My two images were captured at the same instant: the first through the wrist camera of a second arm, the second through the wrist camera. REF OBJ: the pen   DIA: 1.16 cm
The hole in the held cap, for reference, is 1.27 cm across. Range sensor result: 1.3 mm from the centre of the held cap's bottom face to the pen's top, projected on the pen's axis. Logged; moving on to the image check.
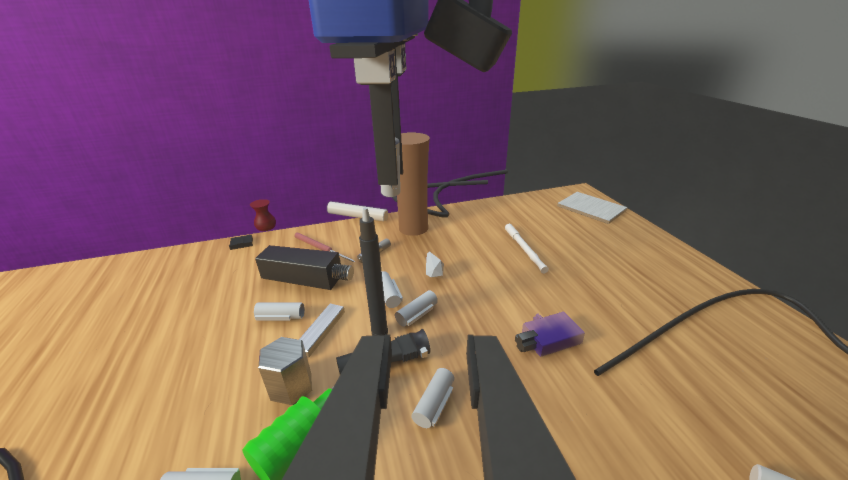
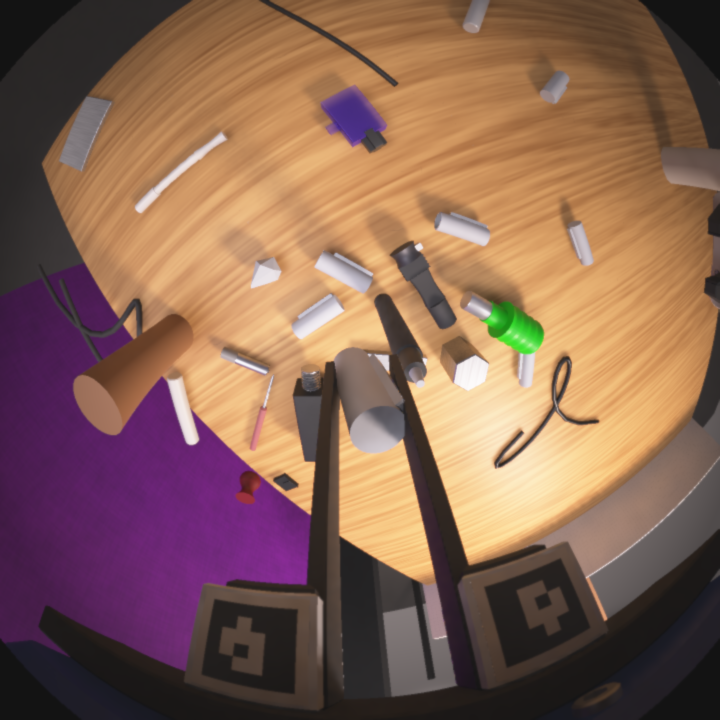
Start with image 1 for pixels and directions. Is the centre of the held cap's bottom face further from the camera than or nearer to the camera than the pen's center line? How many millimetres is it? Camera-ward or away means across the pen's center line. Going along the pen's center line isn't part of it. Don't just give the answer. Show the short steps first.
Image 1: leading end at (390, 191), pen at (365, 208)
Image 2: leading end at (351, 365), pen at (420, 384)
Let g be the gap along the axis, d the offset away from image 1's camera, and s the offset to the right in image 1
s ≈ 19.7 mm
In image 1 it looks 10.5 mm out along the axis: 0.9 g + 0.44 d - 0.02 s = 10.5
In image 2 it looks -20.5 mm across the axis (right is positive): -1.0 d + 0.07 s = -20.5
Solving: g = 1.4 mm, d = 21.9 mm
Answer: 21.9 mm further

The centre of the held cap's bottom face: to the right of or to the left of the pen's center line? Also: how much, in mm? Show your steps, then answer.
Leading end at (390, 191), pen at (365, 208)
Gap along the axis ≈ 1.3 mm
Pushed straight on, it lands at (390, 193)
Its miss has a component of 26.9 px to the right
Scale that way ≈ 1.37 px/mm
Offset = 26.9 / 1.37 = 19.6 mm
Answer: 19.6 mm right

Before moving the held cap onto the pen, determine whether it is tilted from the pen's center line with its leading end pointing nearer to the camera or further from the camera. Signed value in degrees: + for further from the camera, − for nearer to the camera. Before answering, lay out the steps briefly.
If it were straight, the held cap would be seen about 66° from end-on
It's seen about 57° from end-on
Its rear end leans 66 - 57 = 9° nearer to the camera, so its leading end points further from the camera
Answer: +9

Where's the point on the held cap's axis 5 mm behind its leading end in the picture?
(390, 186)

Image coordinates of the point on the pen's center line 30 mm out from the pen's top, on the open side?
(360, 168)

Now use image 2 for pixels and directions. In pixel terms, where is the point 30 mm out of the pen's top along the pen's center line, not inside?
(441, 433)

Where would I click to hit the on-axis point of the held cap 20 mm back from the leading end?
(362, 390)

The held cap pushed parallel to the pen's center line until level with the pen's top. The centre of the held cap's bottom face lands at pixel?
(351, 363)
